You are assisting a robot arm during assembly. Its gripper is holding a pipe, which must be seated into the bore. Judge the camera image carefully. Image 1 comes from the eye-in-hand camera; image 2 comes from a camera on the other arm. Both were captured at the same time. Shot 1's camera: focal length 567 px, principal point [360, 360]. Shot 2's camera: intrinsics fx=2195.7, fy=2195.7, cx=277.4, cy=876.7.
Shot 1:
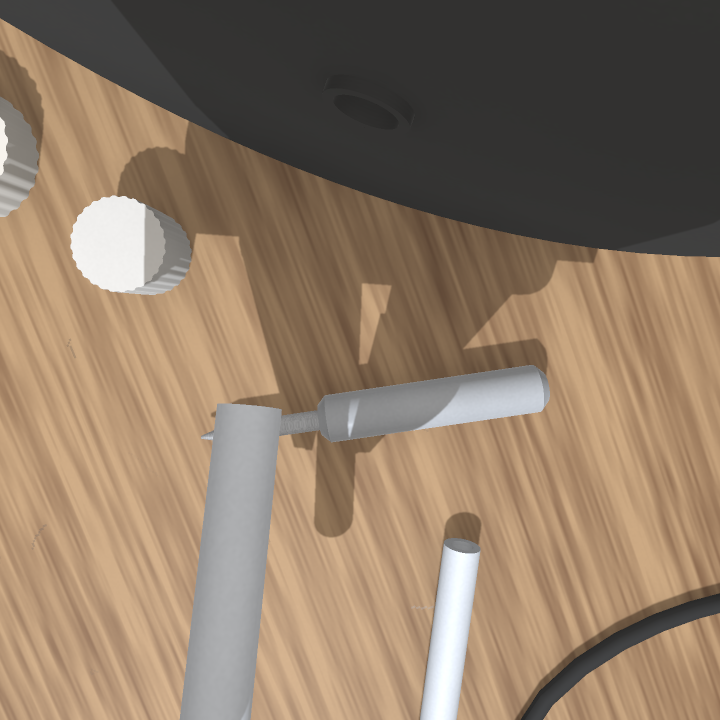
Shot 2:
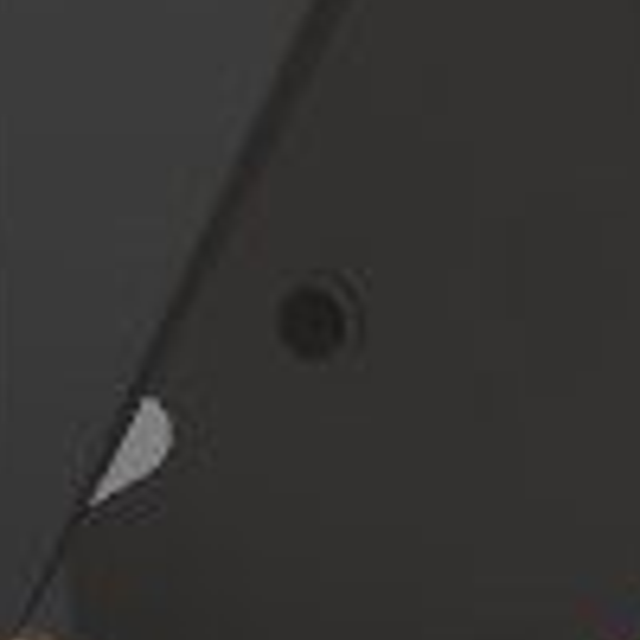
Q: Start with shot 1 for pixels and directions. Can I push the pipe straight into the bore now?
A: Not yet. Swing the pipe's tail end 13 degrees left and 16 degrees away from the camera, pivoting on its tip. Move the pipe 1.8 mm right and 1.1 mm towards the camera. Then push it straight in.
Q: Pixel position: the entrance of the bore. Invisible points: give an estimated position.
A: [366, 112]
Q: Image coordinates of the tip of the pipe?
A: [249, 407]
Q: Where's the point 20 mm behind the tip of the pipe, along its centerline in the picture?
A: [233, 556]
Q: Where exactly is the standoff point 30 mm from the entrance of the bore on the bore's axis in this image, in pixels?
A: [291, 327]
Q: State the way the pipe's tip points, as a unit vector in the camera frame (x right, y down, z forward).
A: [0.08, -0.98, 0.16]
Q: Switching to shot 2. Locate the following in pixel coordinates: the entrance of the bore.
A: [311, 324]
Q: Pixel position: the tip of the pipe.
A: [129, 433]
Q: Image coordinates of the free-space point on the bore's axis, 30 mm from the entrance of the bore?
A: [199, 395]
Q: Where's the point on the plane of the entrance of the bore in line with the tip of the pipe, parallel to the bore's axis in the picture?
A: [297, 328]
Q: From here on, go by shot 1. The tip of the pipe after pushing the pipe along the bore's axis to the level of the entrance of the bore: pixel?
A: [352, 110]
